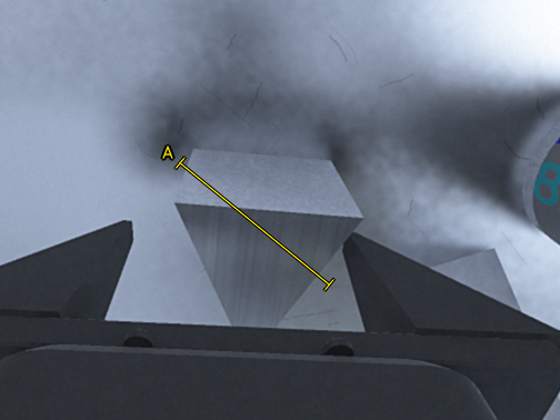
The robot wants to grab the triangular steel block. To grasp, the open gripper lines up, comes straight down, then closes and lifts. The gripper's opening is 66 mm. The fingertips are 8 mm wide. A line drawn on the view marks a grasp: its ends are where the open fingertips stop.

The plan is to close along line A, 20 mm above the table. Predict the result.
It's held firmly, and lifts cleanly.
